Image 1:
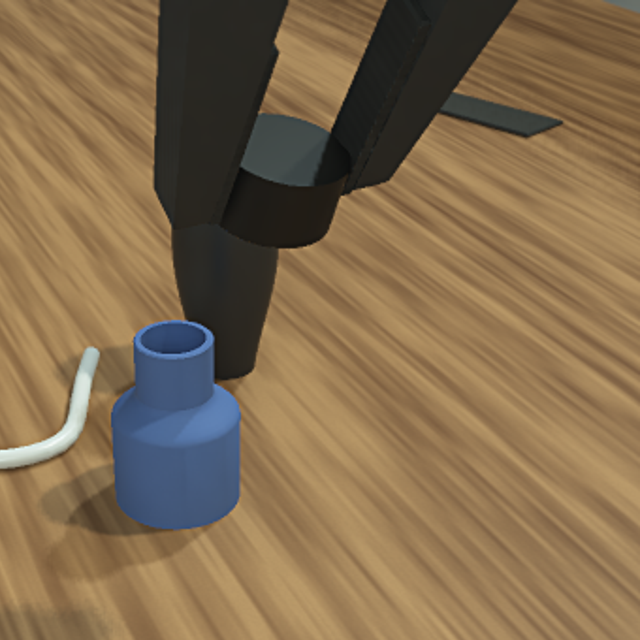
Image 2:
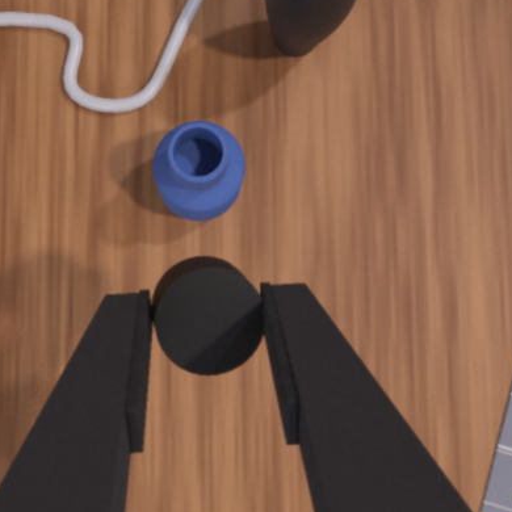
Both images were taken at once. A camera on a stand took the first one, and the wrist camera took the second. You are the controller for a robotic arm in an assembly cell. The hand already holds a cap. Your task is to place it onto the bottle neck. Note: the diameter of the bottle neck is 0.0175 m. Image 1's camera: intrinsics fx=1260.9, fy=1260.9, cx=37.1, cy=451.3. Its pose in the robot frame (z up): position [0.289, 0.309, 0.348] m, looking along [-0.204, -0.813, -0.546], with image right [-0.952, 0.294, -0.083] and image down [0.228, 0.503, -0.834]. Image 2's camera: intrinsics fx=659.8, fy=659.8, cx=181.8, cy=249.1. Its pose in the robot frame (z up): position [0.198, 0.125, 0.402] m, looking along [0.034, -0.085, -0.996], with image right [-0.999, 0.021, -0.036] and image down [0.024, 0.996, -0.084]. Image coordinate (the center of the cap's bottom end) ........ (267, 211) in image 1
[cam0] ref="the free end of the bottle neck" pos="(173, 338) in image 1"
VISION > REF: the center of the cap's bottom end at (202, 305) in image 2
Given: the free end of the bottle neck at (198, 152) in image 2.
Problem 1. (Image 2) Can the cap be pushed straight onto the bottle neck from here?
No. Swing the cap's rear end 8 deg to the left and 15 deg toward the top of the picture, pivoting on its leading end. Shift the cap 1.4 mm to the left and 43.8 mm toward the top of the picture. Then guide it straight on.
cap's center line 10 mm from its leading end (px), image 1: (282, 161)
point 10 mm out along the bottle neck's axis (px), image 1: (172, 296)
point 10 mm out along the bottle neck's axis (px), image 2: (197, 143)
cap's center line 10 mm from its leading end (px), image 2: (209, 318)
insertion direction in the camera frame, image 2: [0.04, 0.08, 1.00]
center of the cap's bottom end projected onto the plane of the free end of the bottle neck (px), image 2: (203, 305)
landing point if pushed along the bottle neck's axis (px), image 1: (263, 436)
